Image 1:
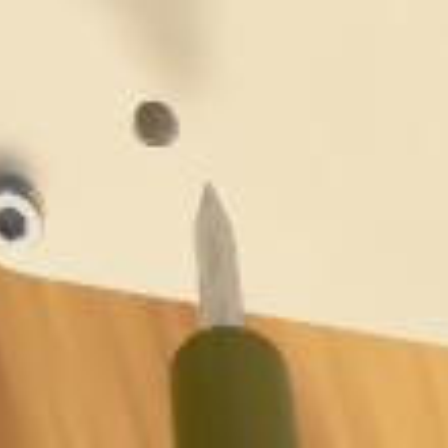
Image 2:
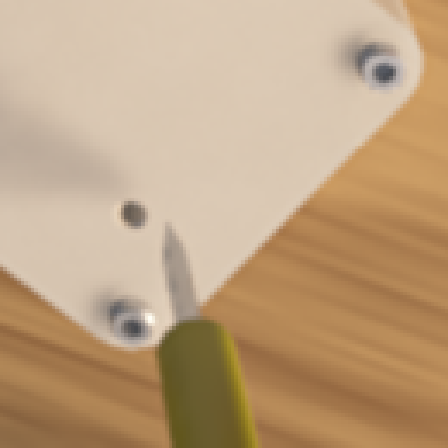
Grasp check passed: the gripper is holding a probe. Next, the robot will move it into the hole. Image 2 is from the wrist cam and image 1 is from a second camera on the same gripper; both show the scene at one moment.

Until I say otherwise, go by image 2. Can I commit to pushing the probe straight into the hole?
Not yet. Tilt the probe's tail end 7.1 degrees left and 2.7 degrees farther from the camera, pivoting on its leading end. Move the probe 4 mm left and 2 mm farther from the camera. Then push it straight in.
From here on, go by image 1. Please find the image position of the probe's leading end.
(208, 184)
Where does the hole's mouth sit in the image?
(153, 122)
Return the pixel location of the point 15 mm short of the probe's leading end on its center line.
(226, 351)
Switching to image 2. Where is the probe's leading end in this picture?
(167, 224)
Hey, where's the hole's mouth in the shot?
(131, 215)
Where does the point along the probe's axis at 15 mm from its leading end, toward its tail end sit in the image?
(191, 333)
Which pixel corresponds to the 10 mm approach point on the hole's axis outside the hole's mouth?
(132, 287)
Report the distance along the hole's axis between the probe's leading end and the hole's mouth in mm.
3 mm
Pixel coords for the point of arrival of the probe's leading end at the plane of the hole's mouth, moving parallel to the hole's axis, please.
(166, 201)
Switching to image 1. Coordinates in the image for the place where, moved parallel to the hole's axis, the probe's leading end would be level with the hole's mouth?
(209, 154)
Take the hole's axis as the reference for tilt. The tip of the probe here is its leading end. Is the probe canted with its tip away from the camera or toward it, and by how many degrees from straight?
Tip toward the camera, 3.5°
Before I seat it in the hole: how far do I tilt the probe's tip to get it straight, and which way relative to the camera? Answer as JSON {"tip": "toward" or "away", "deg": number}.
{"tip": "away", "deg": 3.5}
